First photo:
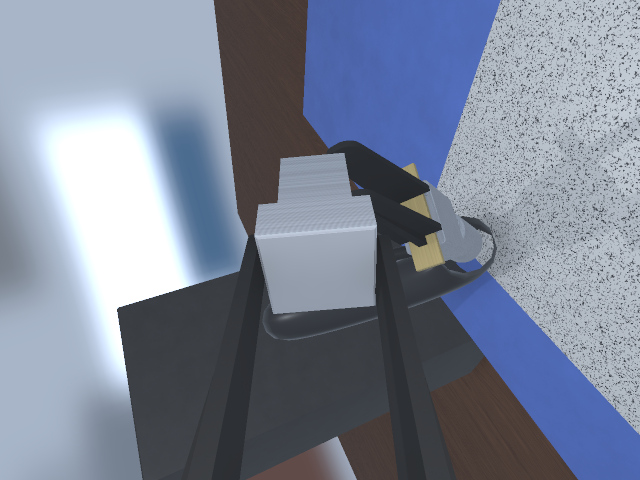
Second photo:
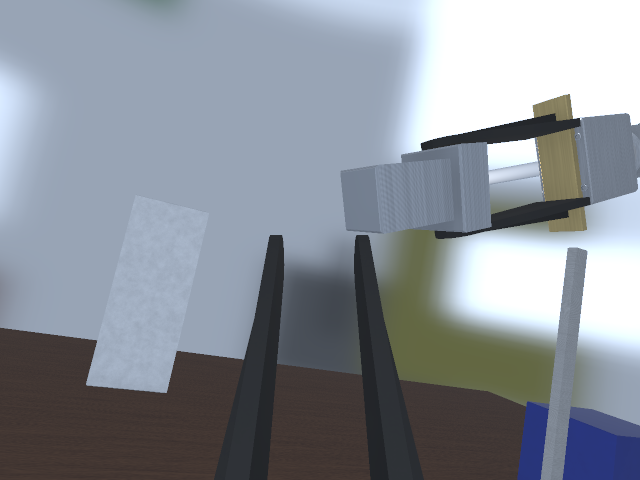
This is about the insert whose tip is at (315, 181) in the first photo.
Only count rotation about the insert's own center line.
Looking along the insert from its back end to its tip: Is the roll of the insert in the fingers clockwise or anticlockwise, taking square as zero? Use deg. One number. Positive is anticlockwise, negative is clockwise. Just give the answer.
5
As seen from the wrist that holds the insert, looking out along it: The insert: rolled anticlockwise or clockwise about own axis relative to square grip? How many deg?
anticlockwise, 5 degrees
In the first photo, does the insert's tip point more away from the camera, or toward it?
away
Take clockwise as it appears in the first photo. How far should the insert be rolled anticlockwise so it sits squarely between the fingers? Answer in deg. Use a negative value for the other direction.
-5
